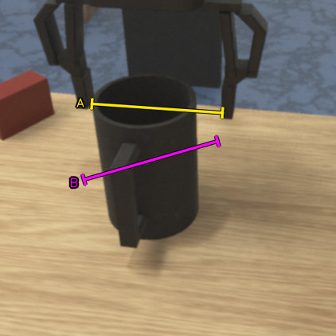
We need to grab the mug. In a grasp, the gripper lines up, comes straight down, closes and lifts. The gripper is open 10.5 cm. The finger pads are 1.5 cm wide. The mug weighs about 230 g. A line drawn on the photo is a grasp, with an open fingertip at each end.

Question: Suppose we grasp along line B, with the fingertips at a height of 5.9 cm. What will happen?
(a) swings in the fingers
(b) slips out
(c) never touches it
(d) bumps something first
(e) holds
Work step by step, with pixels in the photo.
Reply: Open fingertips: (83, 179) and (217, 141)
Way in: clear.
The fingers overlap it by 4.4 cm from their tips.
Width at the pads: 7.1 cm
Once gripped, the pads press on it about 10° from head-on.
Weight: about 230 g
Center of mass: (147, 168), 1.0 cm horizontally from the middle of where it's gripped
The pads can hold that.
Answer: e
